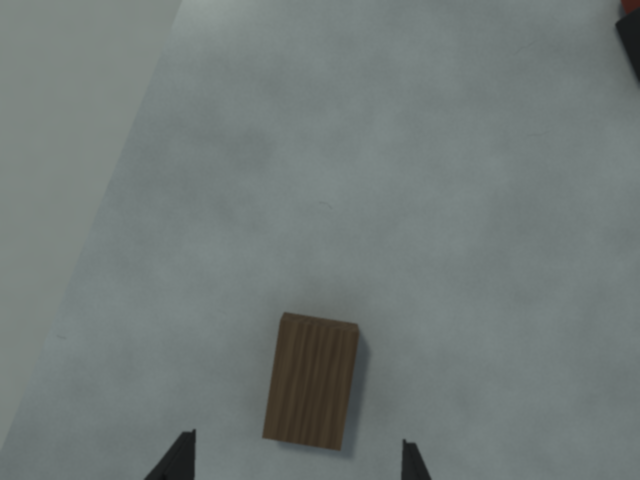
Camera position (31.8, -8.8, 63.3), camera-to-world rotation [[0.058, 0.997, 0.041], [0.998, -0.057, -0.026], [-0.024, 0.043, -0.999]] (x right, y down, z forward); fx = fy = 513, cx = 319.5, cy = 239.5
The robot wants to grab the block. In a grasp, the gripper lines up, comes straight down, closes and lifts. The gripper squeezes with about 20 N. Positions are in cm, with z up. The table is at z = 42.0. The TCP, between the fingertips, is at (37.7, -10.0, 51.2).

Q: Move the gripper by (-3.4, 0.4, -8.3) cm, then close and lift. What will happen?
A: The fingers miss it, and close on air.
